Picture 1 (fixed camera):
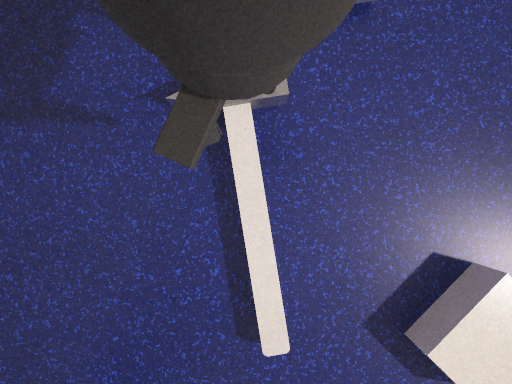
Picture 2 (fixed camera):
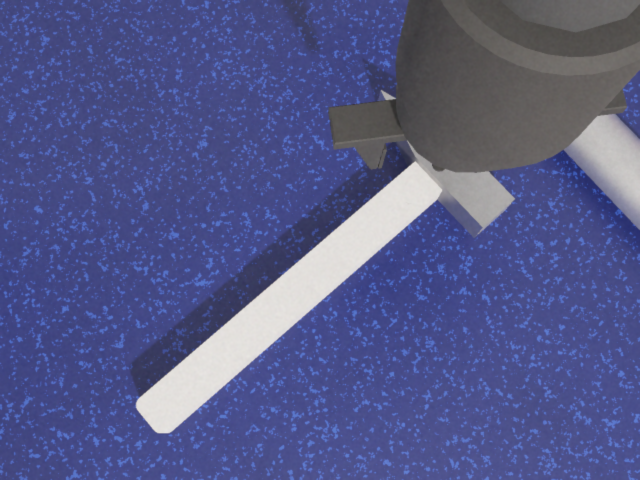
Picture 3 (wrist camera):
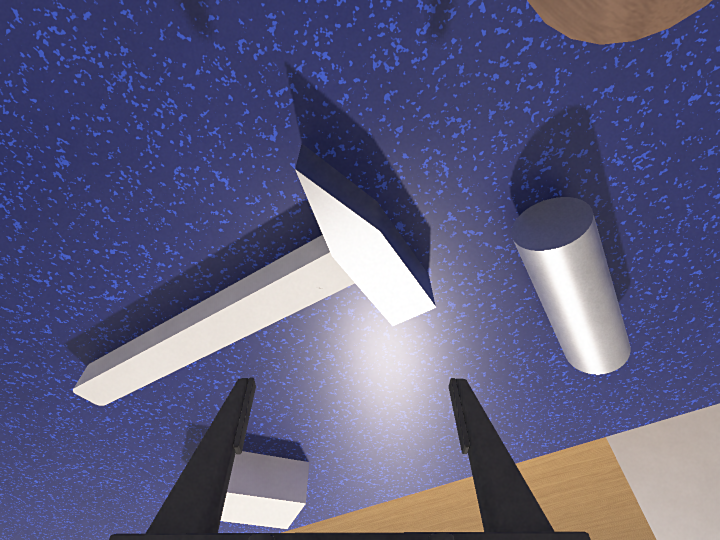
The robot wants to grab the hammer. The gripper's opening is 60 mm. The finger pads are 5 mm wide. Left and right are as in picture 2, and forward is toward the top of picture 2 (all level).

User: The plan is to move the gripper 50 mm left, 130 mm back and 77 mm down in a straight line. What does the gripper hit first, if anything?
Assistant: The table
